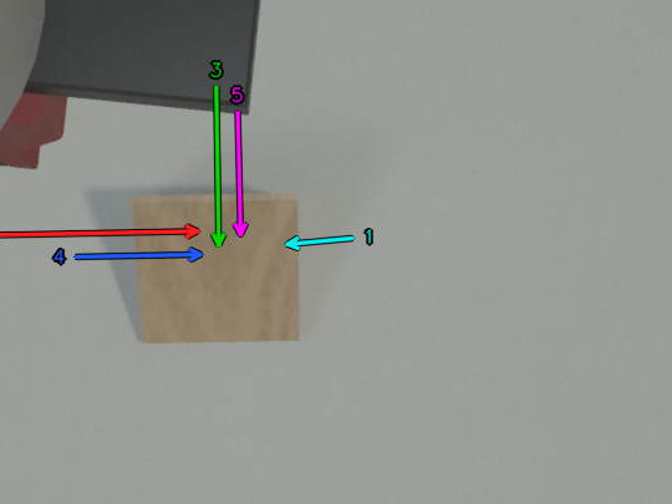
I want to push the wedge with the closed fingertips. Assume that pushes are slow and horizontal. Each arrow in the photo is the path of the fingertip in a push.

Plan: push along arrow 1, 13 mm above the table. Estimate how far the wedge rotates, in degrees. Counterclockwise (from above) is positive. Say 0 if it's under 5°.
0

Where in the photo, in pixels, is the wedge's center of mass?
(219, 252)

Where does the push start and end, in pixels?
From (352, 238) to (287, 244)
